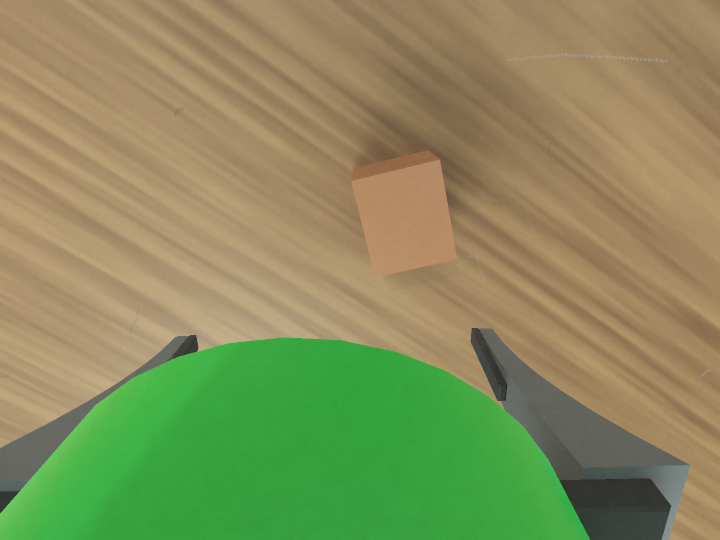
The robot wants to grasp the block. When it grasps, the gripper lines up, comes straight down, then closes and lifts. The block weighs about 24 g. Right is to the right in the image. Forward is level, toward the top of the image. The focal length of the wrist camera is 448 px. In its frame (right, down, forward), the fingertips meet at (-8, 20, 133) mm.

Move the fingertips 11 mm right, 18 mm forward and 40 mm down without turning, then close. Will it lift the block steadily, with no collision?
Yes
